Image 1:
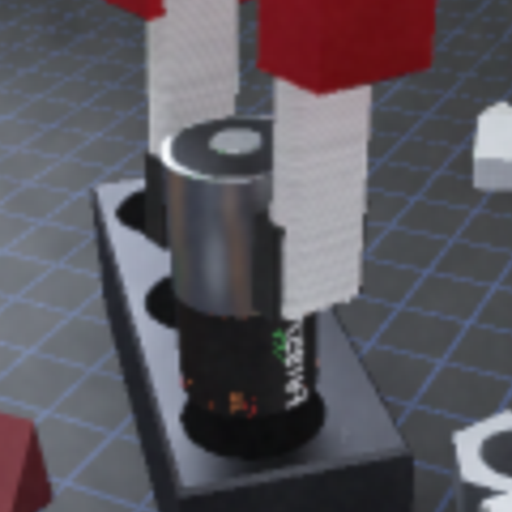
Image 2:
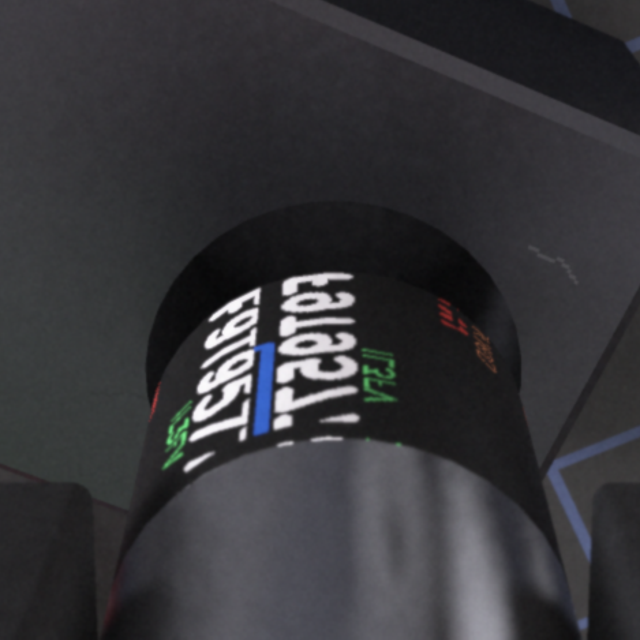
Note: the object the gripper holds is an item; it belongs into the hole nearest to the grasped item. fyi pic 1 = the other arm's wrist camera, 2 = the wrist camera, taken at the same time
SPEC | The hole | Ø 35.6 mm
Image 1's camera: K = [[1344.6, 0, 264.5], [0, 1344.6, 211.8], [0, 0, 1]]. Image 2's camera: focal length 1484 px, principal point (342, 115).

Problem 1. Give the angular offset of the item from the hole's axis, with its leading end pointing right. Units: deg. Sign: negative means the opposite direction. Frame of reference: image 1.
0
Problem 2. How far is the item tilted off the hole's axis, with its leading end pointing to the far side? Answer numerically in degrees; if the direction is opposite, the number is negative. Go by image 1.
0
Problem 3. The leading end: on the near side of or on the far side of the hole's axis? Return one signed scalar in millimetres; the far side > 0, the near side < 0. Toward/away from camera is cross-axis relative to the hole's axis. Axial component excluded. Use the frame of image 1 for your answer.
-0.5
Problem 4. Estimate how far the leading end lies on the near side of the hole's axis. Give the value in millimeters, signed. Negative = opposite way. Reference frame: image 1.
0.5
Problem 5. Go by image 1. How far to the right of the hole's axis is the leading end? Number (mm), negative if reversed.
-0.2
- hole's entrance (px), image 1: (253, 413)
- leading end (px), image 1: (249, 376)
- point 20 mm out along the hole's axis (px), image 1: (249, 344)
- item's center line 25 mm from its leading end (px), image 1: (244, 287)
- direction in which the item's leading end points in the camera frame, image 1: [0.04, 0.88, 0.47]
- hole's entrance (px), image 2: (333, 376)
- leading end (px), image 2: (337, 442)
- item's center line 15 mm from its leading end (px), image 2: (338, 542)
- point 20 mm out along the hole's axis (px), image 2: (335, 493)
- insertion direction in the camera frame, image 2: [-0.01, -0.31, 0.95]
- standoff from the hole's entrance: 11.3 mm
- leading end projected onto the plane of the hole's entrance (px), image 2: (336, 380)
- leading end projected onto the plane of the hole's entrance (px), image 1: (252, 414)
